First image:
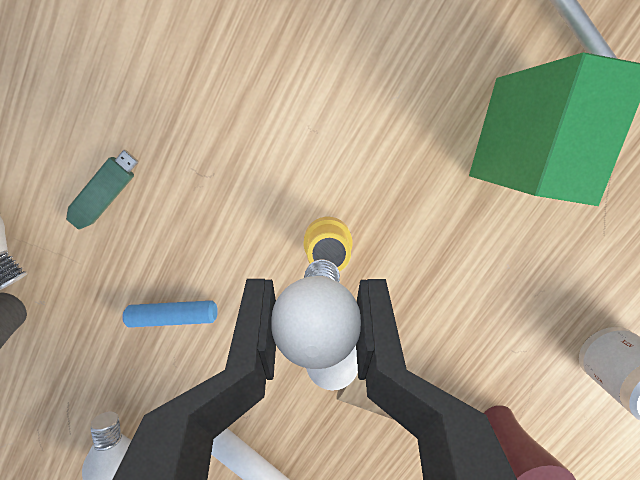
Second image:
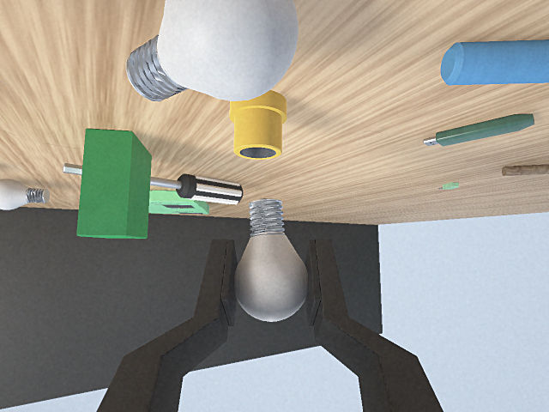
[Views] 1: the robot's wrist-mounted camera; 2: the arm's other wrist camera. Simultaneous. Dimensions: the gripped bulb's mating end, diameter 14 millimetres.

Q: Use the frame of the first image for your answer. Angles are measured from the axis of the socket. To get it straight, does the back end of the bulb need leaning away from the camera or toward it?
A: Toward the camera

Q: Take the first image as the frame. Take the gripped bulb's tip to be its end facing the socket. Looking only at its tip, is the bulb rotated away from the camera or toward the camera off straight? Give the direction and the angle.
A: Toward the camera, 6°

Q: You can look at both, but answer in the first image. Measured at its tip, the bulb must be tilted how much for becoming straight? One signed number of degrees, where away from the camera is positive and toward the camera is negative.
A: +6°

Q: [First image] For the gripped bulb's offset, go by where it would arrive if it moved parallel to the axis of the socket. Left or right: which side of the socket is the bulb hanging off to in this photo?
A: left

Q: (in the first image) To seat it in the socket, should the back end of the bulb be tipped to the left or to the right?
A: right

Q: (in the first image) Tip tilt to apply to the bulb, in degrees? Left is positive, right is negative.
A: +5°

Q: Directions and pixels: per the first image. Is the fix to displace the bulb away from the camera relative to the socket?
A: No

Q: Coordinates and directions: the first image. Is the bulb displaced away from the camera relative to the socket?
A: Yes
